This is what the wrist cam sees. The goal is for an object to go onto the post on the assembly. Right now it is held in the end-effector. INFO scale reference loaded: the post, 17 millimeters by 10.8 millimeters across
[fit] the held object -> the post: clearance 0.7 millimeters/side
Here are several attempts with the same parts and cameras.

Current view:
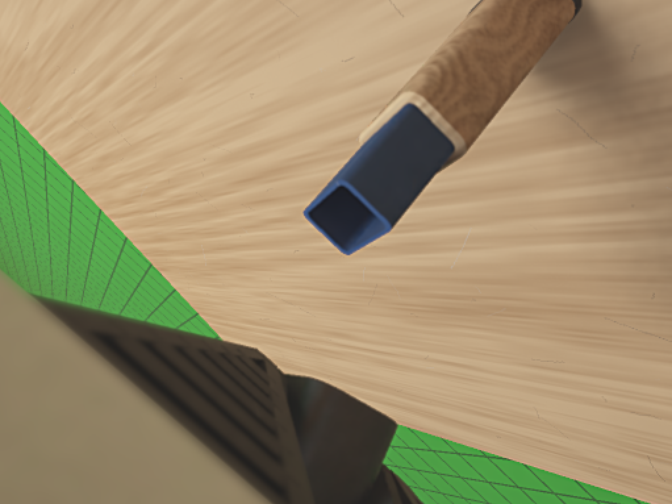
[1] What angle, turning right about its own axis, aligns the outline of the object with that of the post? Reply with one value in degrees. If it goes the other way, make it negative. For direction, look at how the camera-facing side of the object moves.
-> -6
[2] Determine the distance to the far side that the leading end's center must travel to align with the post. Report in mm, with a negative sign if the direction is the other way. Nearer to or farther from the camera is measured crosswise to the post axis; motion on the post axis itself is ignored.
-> -11.8
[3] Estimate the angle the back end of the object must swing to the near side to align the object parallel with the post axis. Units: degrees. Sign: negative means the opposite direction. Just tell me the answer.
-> 7
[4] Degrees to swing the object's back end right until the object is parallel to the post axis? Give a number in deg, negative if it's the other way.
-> -13
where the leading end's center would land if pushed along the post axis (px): (398, 305)

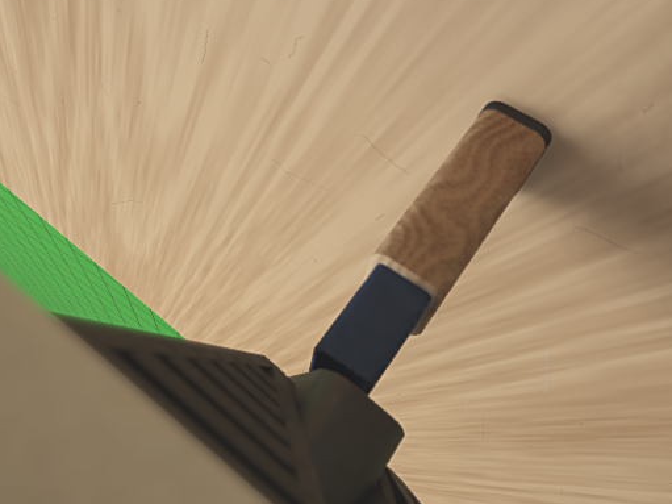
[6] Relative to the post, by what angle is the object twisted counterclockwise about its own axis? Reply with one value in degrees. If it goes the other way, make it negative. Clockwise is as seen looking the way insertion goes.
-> -22
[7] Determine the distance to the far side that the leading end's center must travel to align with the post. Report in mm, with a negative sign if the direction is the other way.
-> -0.1
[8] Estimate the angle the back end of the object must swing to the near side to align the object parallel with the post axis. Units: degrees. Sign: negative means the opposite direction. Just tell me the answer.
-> 0
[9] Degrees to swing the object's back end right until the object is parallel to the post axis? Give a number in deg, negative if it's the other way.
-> -1
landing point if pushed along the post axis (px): (351, 390)

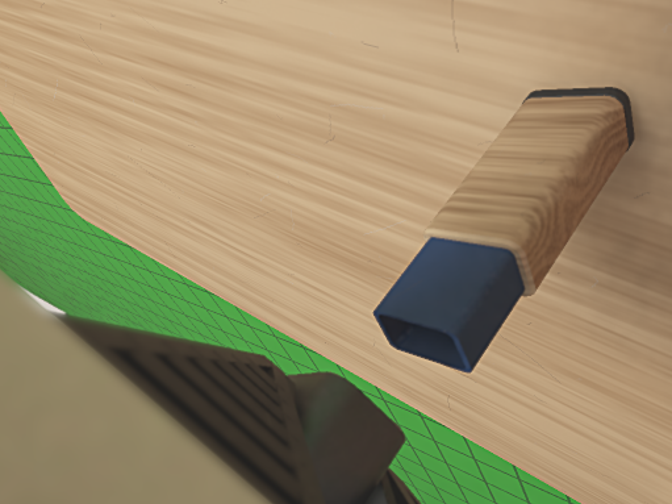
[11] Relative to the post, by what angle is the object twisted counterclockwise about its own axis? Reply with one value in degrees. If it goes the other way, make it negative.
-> 29
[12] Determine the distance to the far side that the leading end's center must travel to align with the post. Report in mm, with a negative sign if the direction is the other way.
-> -3.0
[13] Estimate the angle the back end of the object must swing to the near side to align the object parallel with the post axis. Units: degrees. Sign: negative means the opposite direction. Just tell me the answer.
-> 0
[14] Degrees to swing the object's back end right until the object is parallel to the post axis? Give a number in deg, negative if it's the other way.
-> -1
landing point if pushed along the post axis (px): (396, 333)

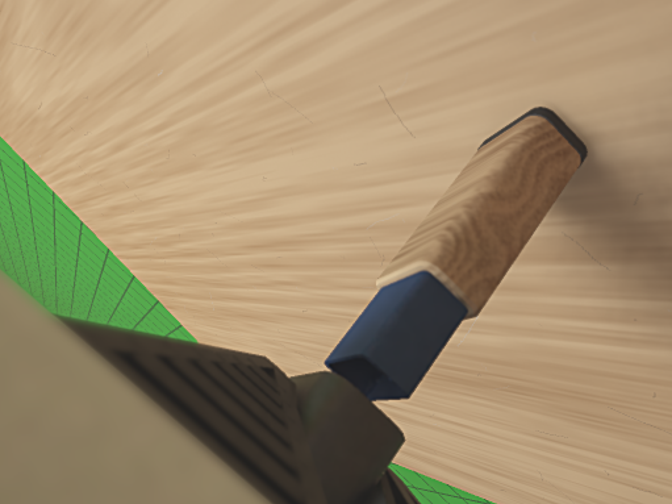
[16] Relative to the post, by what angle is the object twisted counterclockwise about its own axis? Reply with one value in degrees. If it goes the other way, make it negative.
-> 0
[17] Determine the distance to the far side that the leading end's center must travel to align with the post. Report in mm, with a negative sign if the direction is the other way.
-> 0.0
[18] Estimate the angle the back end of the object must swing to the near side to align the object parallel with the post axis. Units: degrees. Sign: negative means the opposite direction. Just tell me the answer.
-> 0
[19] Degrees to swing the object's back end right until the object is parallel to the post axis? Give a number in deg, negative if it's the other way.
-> 0
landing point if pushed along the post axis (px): (363, 379)

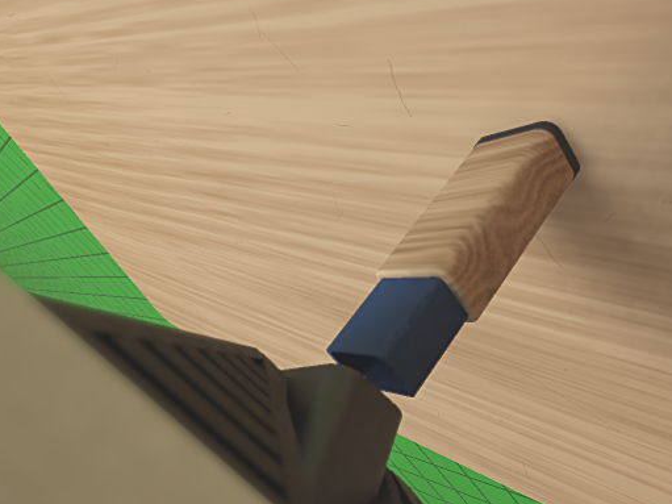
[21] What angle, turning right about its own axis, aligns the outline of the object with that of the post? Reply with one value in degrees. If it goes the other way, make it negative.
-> 0
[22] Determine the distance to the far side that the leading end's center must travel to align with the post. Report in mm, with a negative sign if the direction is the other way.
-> 4.9
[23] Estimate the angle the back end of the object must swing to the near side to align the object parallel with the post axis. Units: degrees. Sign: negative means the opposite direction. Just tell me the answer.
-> -8
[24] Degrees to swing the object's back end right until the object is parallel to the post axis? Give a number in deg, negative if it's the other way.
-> -14
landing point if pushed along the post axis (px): (360, 353)

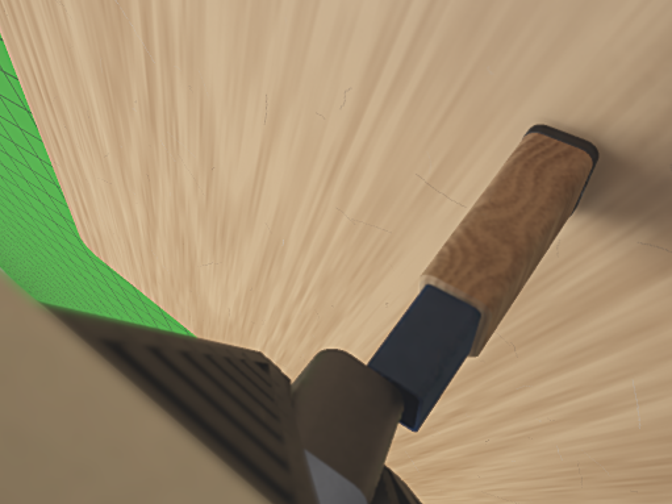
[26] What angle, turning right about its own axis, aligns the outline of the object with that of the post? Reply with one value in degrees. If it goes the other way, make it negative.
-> -21
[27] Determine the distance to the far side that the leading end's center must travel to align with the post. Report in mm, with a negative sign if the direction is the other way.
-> -2.2
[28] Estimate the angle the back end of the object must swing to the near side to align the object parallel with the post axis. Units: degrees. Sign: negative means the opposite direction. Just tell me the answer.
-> -30
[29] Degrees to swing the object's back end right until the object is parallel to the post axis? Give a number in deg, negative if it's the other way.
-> -8
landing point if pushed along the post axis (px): (356, 379)

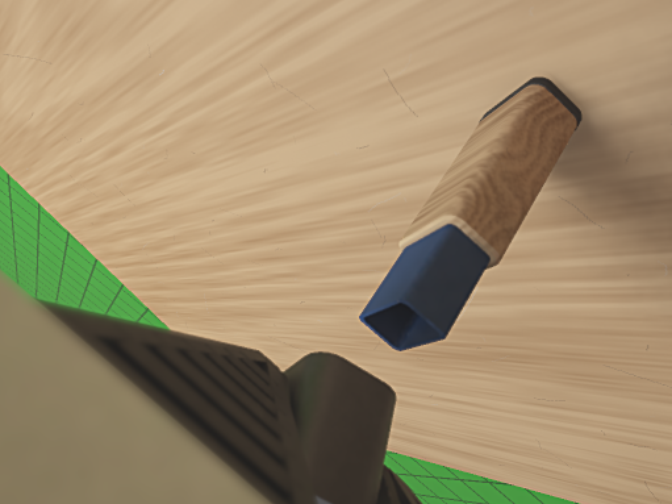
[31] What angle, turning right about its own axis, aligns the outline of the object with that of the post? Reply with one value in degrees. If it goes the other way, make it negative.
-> 0
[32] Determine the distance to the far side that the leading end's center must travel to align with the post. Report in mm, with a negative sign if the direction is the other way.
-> 1.5
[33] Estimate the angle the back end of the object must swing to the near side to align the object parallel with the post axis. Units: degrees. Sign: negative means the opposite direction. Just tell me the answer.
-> -13
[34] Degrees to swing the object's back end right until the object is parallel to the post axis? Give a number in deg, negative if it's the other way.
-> -15
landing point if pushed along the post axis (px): (380, 310)

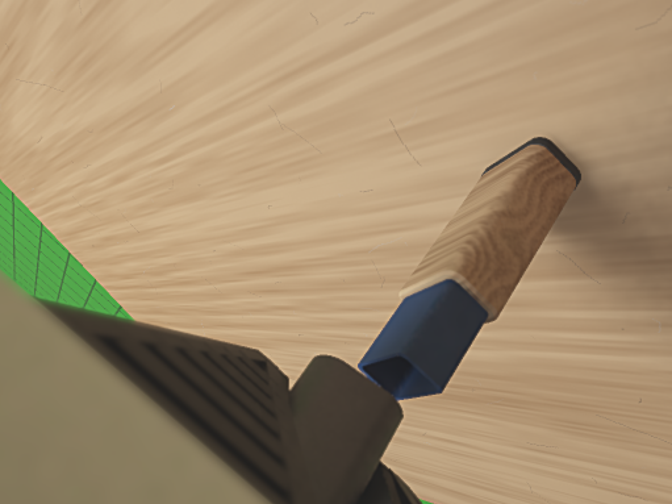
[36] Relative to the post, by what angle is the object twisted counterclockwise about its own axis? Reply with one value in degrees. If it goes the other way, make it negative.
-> 16
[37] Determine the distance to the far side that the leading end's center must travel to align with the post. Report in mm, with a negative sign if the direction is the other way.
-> 6.2
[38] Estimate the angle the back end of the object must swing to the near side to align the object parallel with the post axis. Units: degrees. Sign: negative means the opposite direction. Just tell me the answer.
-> -10
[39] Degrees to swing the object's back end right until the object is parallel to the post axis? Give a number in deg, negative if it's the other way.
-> -2
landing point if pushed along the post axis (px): (381, 348)
